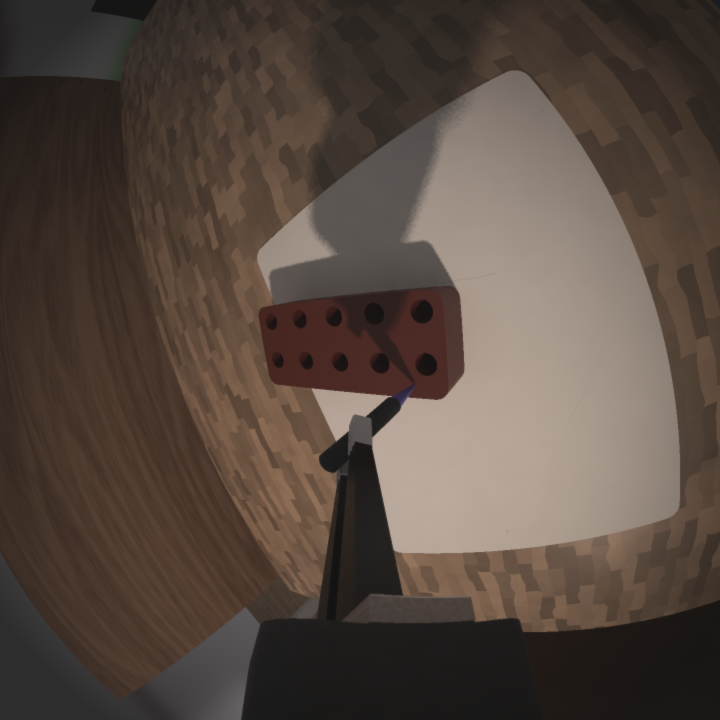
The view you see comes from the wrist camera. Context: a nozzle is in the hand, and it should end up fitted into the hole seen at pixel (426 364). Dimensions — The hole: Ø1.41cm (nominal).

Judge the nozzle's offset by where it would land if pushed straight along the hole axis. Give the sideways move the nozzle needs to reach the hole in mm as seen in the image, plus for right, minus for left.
+6.3 mm

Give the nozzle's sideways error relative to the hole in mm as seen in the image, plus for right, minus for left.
-6.3 mm

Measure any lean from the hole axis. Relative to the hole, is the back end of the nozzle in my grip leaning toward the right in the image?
No

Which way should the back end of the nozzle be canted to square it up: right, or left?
It should be canted right.

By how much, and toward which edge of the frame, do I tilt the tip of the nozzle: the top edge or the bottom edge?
6° toward the bottom edge

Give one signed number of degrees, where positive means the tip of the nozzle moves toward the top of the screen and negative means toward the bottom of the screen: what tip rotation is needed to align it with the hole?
-6

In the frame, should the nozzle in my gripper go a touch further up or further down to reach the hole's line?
up
